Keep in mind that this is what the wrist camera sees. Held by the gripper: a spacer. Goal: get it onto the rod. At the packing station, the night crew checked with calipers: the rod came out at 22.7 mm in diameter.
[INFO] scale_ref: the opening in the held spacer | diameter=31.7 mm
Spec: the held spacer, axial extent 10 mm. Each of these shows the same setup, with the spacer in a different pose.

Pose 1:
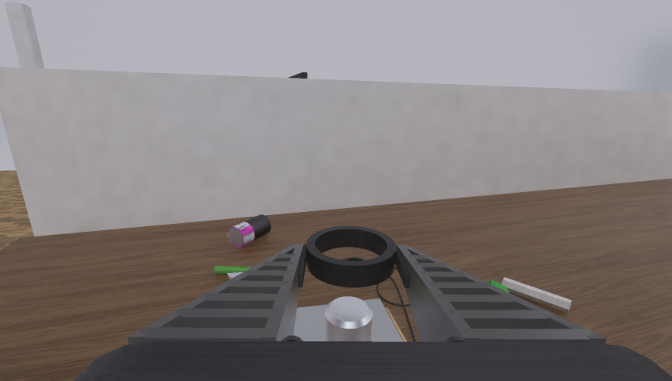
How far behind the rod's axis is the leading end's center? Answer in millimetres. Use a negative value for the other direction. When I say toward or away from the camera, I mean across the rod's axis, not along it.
0
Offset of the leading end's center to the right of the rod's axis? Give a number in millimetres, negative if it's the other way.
0
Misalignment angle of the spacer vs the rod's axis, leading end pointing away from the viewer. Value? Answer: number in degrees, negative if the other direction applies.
0
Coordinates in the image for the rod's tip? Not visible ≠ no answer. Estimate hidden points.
[348, 308]
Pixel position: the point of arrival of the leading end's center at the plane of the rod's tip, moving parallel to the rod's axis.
[348, 308]
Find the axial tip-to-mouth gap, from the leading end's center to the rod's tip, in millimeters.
24

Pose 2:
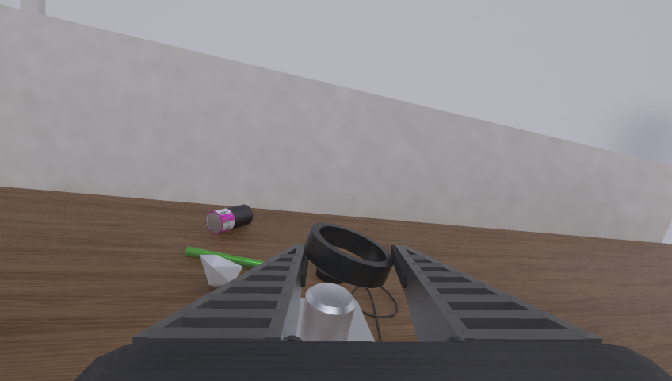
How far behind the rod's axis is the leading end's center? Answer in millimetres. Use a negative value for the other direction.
5
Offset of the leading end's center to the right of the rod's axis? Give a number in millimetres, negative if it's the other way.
3
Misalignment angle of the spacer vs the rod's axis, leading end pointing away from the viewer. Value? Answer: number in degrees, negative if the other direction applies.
-4
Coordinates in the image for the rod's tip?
[331, 294]
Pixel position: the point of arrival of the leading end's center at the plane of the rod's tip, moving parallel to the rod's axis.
[338, 289]
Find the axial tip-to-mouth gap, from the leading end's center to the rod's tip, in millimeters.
14

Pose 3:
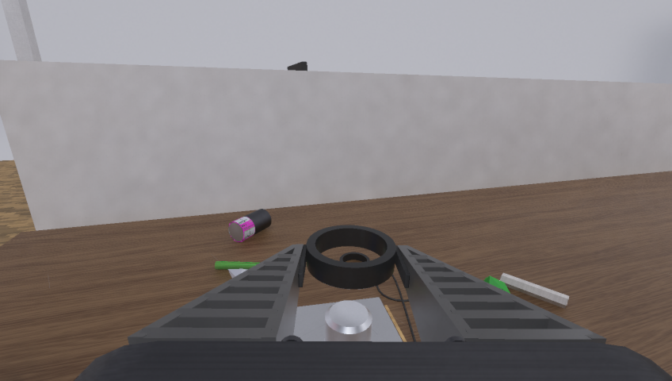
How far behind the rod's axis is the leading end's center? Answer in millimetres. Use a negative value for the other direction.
0
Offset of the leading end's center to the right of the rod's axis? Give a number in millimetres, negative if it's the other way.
0
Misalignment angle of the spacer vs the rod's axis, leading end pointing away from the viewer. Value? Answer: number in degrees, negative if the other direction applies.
0
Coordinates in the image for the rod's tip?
[348, 312]
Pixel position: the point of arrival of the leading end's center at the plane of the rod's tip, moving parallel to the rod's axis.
[348, 312]
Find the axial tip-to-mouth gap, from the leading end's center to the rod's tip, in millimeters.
27

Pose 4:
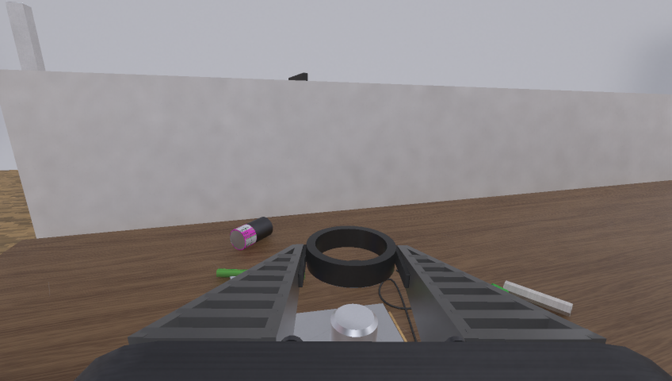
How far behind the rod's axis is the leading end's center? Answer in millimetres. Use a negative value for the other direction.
0
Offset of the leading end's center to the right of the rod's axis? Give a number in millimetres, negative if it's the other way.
-3
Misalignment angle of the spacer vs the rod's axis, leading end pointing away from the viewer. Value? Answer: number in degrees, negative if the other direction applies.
0
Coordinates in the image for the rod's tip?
[354, 316]
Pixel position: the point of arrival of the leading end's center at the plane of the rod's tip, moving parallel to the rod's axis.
[348, 316]
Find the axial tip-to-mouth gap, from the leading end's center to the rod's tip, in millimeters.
28

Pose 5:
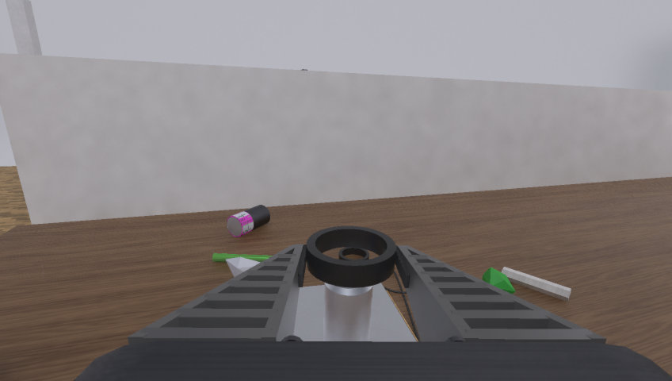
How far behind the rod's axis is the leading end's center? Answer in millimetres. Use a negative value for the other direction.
-3
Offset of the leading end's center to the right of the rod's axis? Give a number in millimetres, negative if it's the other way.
0
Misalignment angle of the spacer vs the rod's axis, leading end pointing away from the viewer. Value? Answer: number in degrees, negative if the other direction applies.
0
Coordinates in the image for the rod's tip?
[349, 277]
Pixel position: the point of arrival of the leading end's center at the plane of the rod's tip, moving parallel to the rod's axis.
[349, 280]
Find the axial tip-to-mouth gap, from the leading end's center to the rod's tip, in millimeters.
9

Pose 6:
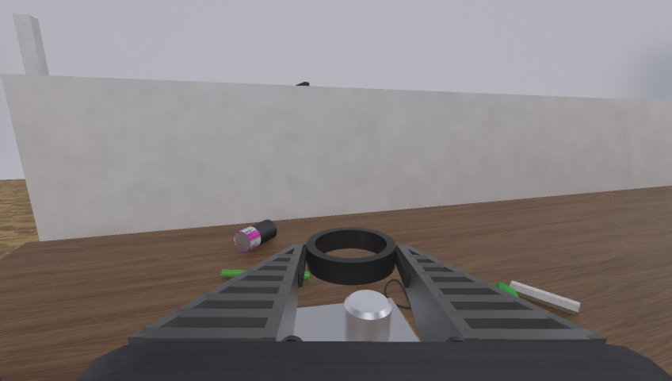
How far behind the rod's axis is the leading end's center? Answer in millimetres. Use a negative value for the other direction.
-4
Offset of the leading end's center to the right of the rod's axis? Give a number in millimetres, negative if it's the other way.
-9
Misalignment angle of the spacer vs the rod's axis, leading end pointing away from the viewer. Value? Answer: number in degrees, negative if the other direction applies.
-1
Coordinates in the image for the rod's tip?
[368, 300]
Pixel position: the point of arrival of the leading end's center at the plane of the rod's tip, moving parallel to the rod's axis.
[349, 304]
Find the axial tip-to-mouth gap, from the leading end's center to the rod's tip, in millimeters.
21

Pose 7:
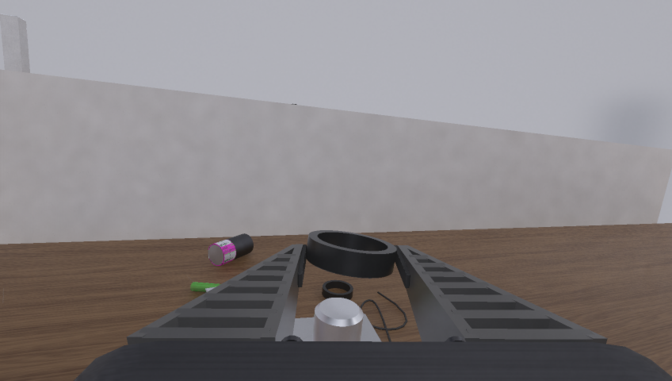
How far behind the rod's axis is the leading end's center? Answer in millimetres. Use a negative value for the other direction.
-1
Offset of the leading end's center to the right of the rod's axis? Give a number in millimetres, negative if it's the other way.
2
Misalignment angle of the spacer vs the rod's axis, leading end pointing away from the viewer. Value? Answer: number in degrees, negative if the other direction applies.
-7
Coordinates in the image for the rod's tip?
[339, 307]
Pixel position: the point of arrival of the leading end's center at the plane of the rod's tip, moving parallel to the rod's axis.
[344, 309]
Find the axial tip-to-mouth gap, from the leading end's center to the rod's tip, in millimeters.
23

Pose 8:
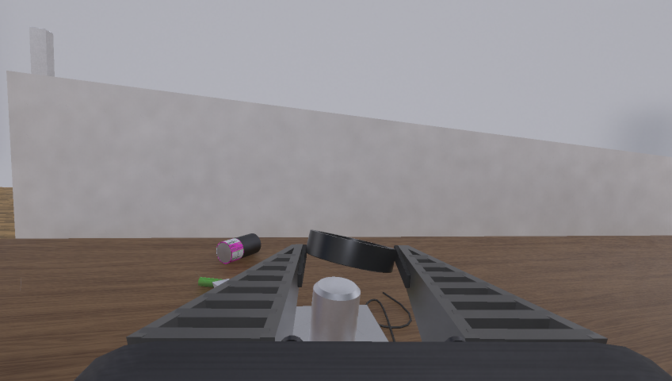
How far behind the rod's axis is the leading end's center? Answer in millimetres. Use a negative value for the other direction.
-8
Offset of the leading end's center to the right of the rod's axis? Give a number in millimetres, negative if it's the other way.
4
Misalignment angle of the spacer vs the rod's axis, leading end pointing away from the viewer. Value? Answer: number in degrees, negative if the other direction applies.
-15
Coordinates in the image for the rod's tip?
[337, 285]
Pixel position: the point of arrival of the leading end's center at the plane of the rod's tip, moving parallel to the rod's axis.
[344, 293]
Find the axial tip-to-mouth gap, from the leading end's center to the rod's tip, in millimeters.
15
